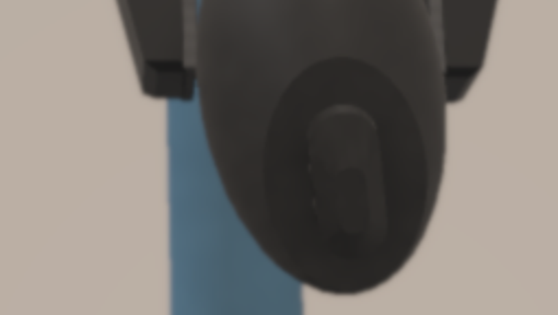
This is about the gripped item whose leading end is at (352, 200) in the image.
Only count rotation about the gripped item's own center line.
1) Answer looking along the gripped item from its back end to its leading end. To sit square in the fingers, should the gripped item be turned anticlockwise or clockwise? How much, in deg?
10.4° anticlockwise
